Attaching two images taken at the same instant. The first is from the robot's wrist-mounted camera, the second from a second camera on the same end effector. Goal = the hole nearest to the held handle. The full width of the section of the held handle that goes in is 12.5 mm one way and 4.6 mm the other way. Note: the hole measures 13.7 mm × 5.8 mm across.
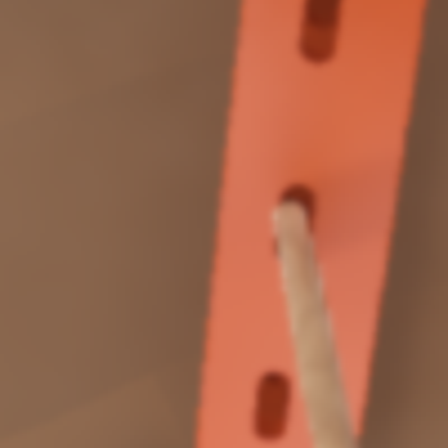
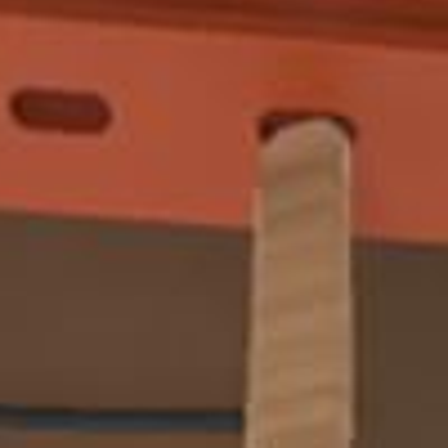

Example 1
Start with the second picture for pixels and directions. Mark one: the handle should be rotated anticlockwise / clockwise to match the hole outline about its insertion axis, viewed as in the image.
clockwise
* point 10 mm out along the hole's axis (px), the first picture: (291, 251)
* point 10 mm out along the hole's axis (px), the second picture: (306, 169)
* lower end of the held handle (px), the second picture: (303, 132)
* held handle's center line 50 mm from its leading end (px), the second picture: (299, 397)
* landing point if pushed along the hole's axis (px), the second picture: (303, 131)
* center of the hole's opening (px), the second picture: (307, 132)

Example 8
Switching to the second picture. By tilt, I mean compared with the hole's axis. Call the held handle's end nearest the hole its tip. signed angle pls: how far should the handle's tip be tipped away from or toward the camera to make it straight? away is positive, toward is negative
+7°

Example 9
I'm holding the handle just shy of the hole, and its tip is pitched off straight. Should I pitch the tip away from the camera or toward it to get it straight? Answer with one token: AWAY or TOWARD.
AWAY
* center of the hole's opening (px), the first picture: (294, 224)
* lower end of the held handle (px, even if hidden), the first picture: (294, 228)
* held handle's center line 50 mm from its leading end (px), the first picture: (324, 393)
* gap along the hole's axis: 0 mm
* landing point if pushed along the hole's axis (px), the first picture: (294, 227)

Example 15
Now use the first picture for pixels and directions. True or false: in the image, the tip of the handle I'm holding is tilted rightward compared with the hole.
False
